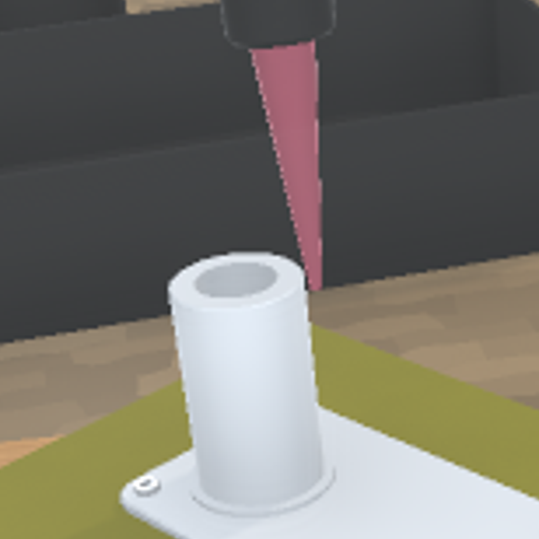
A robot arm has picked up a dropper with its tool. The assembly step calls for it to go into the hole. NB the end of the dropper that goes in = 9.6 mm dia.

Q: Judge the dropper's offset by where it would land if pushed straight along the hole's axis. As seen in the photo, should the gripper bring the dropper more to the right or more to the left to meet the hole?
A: It should bring it more to the left.
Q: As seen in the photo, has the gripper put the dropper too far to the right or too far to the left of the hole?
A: It has put it too far to the right.
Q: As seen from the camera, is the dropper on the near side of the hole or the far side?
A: near
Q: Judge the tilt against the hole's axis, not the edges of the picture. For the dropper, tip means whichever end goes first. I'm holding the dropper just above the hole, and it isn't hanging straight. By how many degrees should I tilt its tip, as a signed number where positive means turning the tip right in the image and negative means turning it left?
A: -2°
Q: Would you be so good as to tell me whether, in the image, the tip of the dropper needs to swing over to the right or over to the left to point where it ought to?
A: It needs to swing 2° over to the left.
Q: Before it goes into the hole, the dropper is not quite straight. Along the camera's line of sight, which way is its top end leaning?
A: Away from the camera
